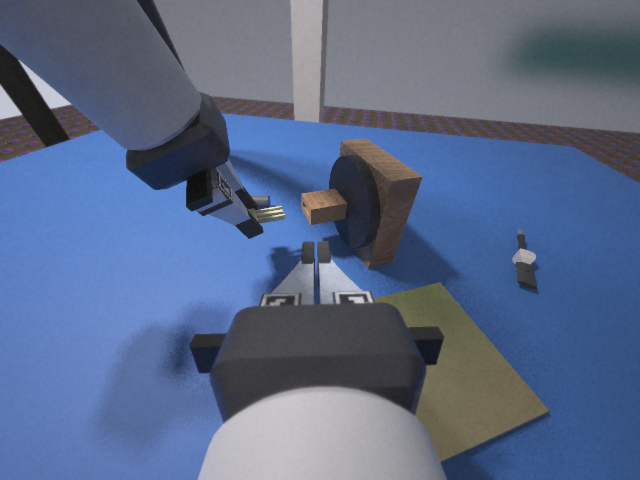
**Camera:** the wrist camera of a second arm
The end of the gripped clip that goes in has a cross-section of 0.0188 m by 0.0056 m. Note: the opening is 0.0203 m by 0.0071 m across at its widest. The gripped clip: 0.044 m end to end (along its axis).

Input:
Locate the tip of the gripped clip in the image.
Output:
(283, 212)
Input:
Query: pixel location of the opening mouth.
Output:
(306, 209)
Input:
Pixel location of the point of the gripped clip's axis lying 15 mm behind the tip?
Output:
(268, 214)
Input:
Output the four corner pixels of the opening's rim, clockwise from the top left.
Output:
(303, 201), (309, 211), (308, 217), (303, 206)
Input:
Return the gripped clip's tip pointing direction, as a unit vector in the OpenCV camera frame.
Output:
[0.94, -0.20, 0.28]
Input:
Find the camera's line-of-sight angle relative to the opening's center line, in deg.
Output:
75°
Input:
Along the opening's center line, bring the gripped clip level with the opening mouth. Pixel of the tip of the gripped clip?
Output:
(305, 208)
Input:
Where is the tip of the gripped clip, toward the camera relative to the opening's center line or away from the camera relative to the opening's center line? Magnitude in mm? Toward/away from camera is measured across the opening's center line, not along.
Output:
Hard to tell from this view: probably between 7 mm toward and 11 mm away. A closer look or another angle would help.
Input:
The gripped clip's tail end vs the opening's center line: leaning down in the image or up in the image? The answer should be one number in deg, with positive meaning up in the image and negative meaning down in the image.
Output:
0
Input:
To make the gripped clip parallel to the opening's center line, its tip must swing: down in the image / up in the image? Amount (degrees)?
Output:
0°
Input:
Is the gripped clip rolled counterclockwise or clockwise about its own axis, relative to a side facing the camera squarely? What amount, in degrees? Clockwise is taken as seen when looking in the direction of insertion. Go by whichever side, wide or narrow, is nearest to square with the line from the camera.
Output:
clockwise, 35°
